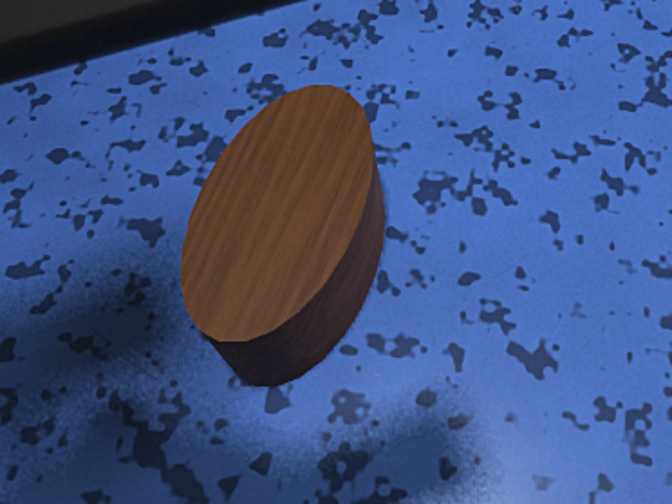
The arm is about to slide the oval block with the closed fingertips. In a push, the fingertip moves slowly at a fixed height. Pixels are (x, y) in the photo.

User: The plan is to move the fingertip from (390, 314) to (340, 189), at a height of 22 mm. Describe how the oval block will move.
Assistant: It slides, and turns counterclockwise by about 20° (seen from above).

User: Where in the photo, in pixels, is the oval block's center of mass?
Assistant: (294, 232)

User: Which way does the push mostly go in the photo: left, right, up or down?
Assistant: up
